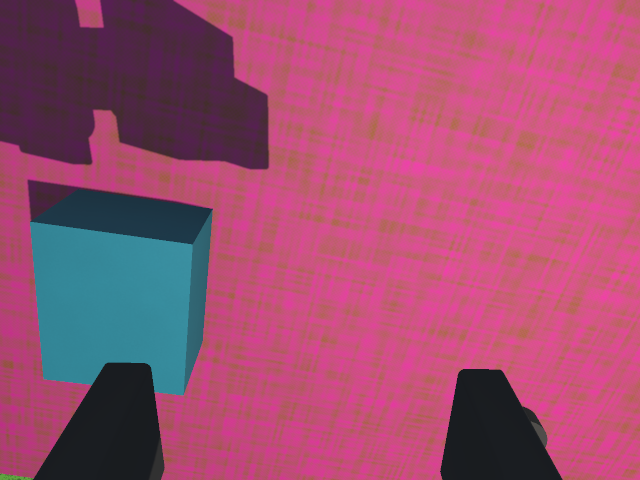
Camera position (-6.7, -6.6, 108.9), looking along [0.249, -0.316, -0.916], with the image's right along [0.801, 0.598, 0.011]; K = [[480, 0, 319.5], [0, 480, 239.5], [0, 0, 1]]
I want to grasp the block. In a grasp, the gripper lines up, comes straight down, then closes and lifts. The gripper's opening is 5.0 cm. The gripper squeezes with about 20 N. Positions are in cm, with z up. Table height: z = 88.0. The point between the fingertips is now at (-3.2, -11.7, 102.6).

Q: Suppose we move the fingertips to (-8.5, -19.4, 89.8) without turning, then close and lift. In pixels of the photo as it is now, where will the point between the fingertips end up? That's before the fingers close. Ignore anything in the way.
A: (109, 258)

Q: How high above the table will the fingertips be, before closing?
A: 1.8 cm

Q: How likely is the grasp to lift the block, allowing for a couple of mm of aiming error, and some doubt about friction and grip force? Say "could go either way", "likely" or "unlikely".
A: unlikely
